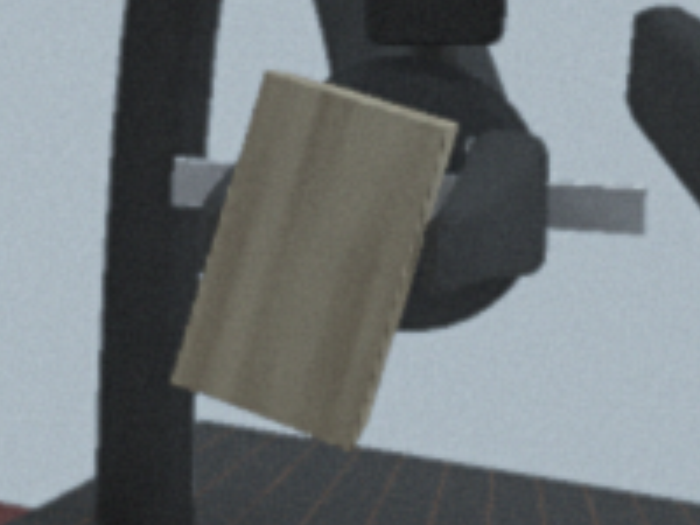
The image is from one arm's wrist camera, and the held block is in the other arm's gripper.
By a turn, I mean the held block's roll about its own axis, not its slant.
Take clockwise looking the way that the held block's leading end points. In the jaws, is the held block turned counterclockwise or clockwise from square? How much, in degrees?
counterclockwise, 14.8°

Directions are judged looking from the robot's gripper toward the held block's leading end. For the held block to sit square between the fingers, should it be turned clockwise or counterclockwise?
clockwise

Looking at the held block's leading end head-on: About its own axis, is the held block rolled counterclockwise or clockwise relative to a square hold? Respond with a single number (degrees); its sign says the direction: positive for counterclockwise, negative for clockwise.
-14.8

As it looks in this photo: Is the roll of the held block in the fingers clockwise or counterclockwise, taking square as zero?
clockwise

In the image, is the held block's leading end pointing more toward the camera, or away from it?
toward
